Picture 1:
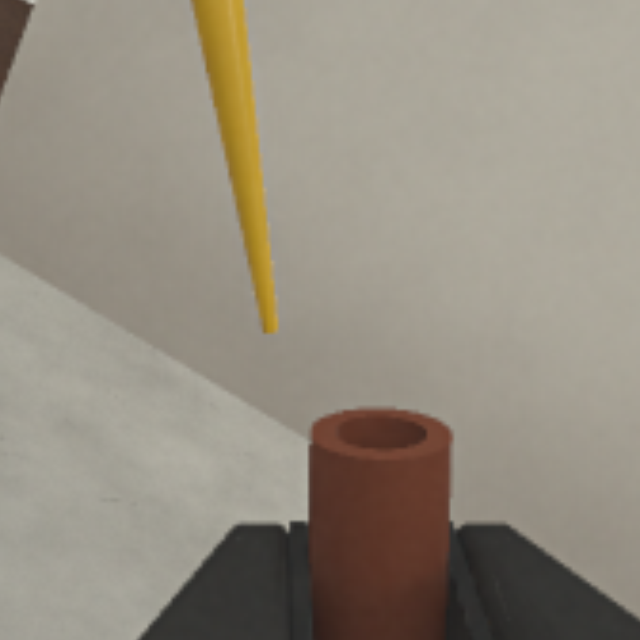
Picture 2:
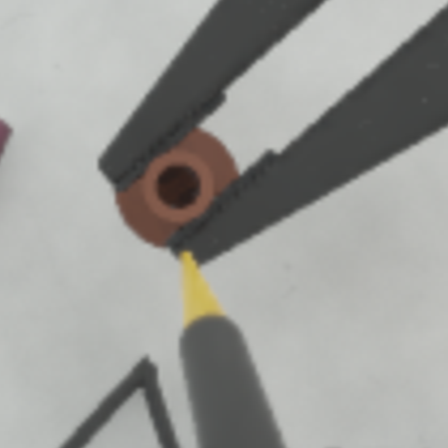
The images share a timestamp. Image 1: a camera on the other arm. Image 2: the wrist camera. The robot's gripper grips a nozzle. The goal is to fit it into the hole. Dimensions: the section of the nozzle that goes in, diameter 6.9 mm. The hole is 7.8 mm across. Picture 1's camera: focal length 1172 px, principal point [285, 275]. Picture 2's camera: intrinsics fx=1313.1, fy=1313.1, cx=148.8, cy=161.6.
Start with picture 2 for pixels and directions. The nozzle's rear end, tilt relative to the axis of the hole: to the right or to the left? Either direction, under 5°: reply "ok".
ok

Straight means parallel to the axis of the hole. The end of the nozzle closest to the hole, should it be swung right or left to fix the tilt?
It should be swung right.

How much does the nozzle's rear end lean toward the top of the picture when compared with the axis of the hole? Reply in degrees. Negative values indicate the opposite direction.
-9

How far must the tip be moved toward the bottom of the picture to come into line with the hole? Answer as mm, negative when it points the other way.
-11

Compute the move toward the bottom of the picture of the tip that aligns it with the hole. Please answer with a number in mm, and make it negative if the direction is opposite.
-11
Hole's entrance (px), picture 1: [380, 432]
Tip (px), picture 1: [270, 331]
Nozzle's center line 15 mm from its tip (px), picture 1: [243, 162]
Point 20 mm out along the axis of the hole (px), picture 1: [385, 195]
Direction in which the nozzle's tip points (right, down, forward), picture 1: [0.15, 0.97, 0.16]
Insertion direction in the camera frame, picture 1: [0.00, 0.97, 0.23]
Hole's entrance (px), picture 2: [178, 186]
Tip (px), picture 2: [185, 255]
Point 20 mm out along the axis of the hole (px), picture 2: [179, 185]
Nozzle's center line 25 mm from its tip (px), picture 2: [196, 291]
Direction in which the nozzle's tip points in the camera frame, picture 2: [-0.03, -0.14, 0.99]
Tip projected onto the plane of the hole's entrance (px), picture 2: [185, 253]
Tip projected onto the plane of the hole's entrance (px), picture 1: [271, 405]
